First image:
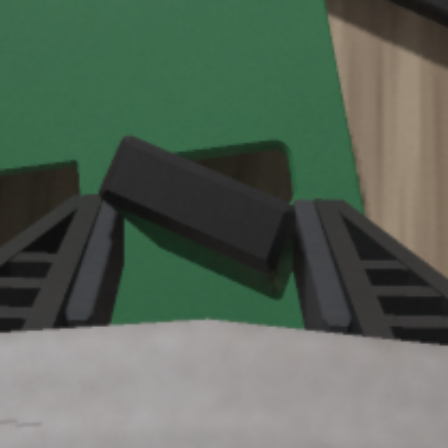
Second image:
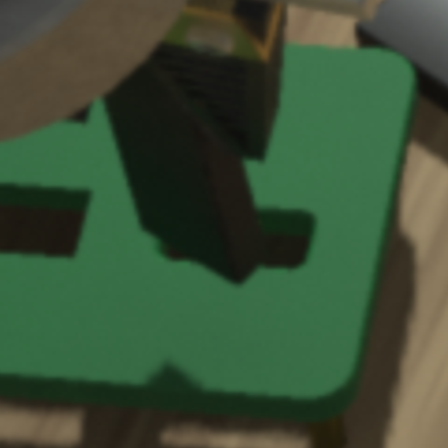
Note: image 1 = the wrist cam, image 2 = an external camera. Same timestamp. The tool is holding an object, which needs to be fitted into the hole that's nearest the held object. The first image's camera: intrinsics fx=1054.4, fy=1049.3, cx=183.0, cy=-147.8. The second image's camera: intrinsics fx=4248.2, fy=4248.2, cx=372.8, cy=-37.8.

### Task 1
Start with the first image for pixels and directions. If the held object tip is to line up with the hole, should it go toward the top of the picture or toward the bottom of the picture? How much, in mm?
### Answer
up, 10.6 mm
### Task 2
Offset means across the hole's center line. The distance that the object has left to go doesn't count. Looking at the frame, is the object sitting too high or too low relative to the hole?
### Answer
Too low
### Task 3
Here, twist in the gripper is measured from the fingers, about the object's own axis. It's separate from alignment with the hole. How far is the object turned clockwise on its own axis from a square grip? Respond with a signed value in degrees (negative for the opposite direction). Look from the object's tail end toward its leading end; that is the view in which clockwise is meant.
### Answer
22
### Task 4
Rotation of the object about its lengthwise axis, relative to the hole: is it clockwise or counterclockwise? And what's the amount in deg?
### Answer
clockwise, 30 deg
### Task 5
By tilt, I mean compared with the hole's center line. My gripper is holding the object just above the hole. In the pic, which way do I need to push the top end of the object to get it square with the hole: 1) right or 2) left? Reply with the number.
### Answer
1
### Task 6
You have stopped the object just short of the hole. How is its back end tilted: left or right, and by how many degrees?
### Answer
Left, 3°
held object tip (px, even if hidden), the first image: (226, 249)
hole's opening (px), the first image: (222, 182)
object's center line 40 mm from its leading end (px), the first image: (201, 211)
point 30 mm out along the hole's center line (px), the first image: (217, 143)
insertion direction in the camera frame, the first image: [0.05, 0.44, 0.90]
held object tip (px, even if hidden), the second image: (205, 245)
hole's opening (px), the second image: (235, 235)
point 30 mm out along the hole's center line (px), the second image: (207, 96)
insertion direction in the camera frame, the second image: [0.10, 0.65, 0.75]
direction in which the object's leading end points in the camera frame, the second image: [0.14, 0.66, 0.74]
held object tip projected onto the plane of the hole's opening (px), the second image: (216, 298)
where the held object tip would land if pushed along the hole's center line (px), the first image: (227, 257)
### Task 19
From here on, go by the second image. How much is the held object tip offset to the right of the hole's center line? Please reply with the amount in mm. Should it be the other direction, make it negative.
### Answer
-4.3
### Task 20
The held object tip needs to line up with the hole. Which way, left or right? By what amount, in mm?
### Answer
right, 4.3 mm
